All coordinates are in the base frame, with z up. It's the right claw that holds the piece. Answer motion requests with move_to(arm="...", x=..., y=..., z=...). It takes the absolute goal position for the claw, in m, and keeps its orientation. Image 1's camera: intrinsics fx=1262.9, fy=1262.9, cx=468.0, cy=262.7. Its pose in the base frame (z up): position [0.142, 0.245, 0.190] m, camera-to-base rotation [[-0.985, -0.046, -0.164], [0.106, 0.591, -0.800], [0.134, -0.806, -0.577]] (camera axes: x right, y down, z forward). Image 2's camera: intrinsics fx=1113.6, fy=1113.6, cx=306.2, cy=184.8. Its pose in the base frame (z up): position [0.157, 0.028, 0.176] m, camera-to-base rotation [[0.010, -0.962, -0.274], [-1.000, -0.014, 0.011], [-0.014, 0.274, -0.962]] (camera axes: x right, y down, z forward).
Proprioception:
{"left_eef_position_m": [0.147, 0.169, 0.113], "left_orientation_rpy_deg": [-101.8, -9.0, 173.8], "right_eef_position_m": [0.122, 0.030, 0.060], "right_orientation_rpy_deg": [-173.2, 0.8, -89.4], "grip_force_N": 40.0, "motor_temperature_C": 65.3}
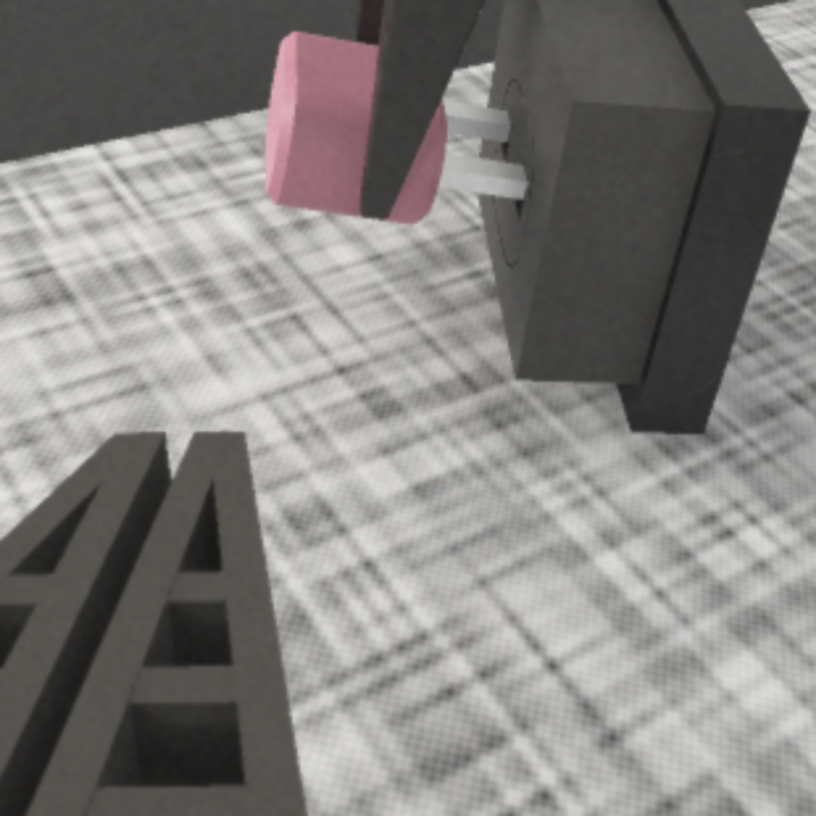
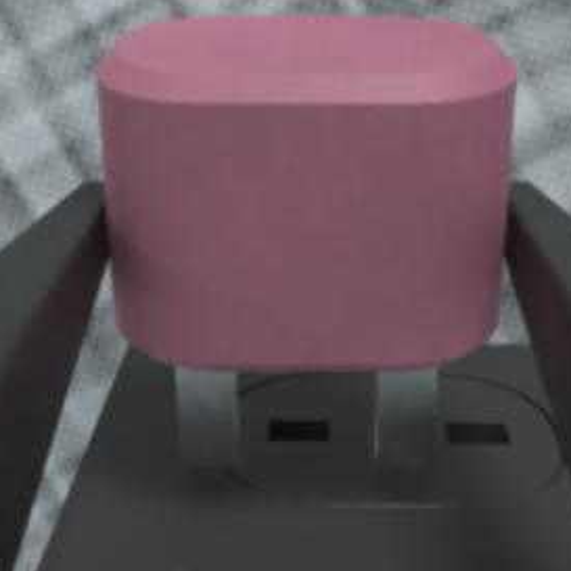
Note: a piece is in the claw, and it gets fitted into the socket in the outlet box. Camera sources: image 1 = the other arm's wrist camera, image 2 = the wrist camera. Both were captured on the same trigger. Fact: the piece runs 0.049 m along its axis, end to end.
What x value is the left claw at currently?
0.147 m

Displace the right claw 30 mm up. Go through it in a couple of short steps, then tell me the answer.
Now at [0.122, 0.030, 0.060]
Move by [0.000, 0.000, 0.030]
x: 0.122 + 0.000 = 0.122
y: 0.030 + 0.000 = 0.030
z: 0.060 + 0.030 = 0.090
Answer: move_to(arm="right", x=0.122, y=0.030, z=0.090)

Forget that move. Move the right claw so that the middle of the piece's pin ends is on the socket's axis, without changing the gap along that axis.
move_to(arm="right", x=0.122, y=0.020, z=0.050)

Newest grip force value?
40.0 N
